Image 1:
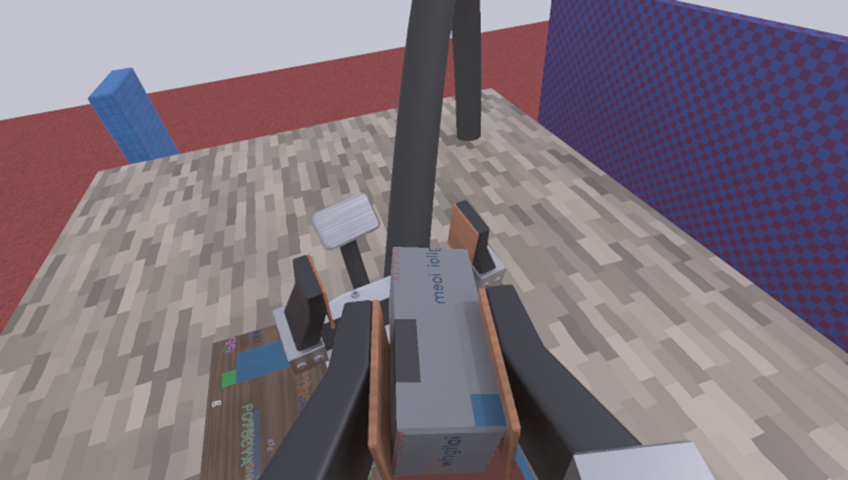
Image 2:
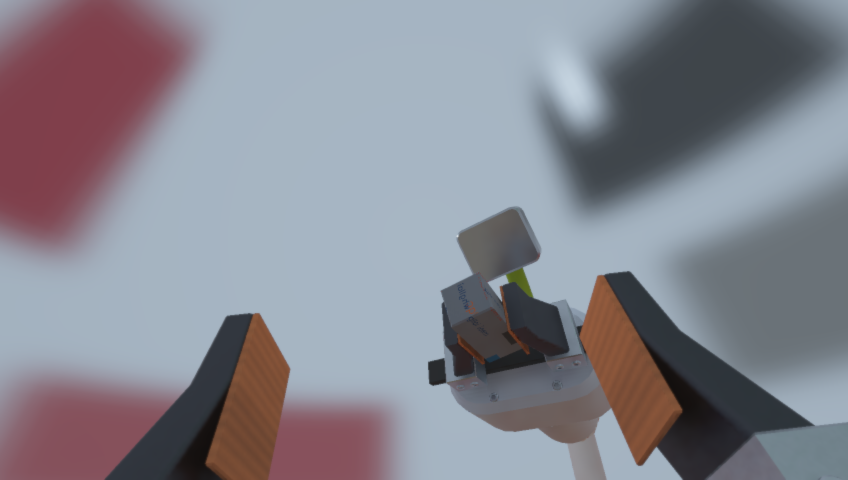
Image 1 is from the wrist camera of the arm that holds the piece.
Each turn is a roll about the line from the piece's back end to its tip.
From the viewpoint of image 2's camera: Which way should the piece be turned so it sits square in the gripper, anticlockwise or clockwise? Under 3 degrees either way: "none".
clockwise
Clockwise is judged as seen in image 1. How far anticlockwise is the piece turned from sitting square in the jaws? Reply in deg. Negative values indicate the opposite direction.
-11
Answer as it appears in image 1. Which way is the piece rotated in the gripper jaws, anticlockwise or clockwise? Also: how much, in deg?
11 degrees clockwise
